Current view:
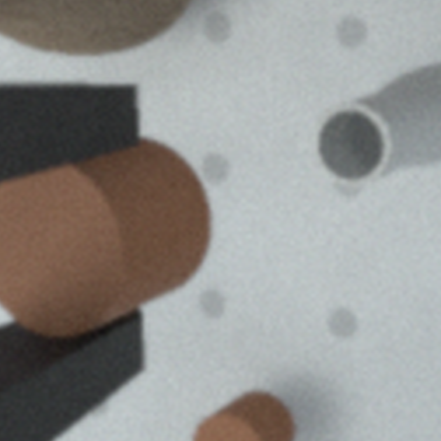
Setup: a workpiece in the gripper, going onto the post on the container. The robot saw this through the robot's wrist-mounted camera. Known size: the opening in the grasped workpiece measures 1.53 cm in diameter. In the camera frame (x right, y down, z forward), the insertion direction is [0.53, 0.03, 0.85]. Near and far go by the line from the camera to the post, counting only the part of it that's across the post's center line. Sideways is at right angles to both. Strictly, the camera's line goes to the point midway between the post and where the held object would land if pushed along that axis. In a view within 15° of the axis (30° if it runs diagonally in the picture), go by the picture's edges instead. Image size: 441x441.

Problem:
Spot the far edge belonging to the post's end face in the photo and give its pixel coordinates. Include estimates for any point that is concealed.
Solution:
(313, 158)
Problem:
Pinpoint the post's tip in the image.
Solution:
(350, 145)
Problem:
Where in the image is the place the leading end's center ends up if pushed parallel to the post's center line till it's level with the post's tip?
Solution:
(342, 145)
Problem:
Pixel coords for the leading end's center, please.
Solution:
(141, 216)
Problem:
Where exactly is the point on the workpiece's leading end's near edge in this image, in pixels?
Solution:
(207, 193)
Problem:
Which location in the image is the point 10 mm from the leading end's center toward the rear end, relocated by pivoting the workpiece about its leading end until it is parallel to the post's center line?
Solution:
(92, 233)
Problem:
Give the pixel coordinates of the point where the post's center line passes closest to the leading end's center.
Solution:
(151, 216)
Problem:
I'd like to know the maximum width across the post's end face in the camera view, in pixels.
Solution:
86 px
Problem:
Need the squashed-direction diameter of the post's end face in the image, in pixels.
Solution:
80 px
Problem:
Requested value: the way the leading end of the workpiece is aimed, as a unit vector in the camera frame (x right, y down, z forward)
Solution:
[0.53, 0.03, 0.84]
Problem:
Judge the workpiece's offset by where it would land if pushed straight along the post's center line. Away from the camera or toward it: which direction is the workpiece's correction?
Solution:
Toward the camera.
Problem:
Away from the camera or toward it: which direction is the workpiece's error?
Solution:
Away from the camera.
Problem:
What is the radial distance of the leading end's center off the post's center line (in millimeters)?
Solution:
1.4 mm
